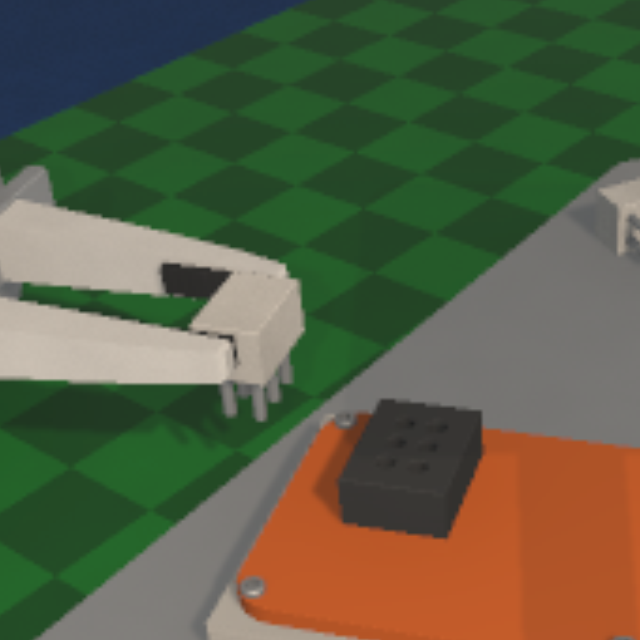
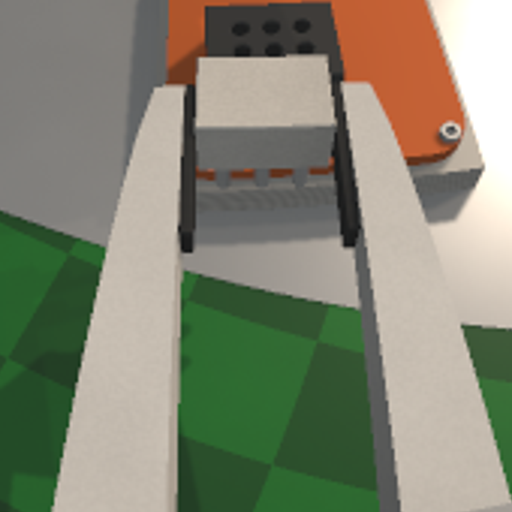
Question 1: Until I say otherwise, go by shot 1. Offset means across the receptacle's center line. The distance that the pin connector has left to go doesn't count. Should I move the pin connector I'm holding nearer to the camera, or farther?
I should move it nearer.

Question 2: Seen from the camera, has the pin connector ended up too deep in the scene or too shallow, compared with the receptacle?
Too deep

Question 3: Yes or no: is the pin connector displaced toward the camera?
No

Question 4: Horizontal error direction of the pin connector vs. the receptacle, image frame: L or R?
L

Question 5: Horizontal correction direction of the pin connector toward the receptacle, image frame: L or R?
R

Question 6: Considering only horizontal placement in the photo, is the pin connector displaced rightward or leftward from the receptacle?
It's displaced leftward.
